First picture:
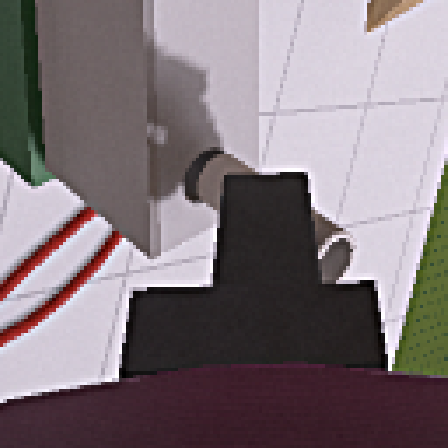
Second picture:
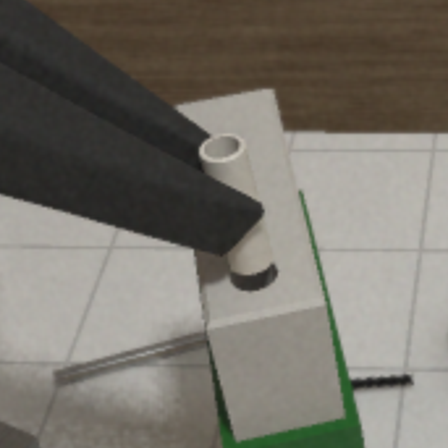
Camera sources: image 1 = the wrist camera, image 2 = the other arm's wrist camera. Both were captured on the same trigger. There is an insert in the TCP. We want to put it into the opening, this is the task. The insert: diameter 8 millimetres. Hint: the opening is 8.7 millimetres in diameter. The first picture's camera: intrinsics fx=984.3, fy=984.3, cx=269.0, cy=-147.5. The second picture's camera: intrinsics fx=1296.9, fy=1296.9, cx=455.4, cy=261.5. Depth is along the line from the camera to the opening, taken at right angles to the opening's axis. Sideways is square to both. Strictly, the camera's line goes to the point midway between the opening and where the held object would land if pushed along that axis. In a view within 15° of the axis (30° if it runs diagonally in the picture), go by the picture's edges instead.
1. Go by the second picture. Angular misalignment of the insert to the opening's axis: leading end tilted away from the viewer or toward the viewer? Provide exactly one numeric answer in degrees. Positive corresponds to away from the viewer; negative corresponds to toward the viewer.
-2

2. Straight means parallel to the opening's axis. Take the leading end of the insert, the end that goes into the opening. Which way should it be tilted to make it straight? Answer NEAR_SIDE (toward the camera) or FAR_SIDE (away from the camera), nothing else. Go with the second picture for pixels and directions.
FAR_SIDE

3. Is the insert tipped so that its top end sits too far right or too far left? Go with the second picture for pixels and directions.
left

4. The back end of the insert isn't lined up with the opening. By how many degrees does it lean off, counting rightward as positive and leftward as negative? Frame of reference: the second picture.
-2°
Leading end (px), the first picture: (218, 178)
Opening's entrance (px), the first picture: (206, 175)
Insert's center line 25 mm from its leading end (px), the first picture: (332, 258)
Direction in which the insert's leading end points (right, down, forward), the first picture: [-0.64, -0.18, 0.74]
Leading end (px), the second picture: (251, 259)
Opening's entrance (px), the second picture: (253, 273)
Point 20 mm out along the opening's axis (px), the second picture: (235, 190)
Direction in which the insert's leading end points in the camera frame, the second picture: [0.09, 0.74, 0.66]
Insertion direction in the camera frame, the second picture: [0.05, 0.73, 0.69]
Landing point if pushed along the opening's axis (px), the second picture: (253, 270)
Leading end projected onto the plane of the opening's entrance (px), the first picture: (207, 170)

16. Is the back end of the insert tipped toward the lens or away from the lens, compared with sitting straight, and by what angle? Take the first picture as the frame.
Toward the lens, 3°

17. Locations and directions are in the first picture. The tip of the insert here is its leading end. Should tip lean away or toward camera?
toward
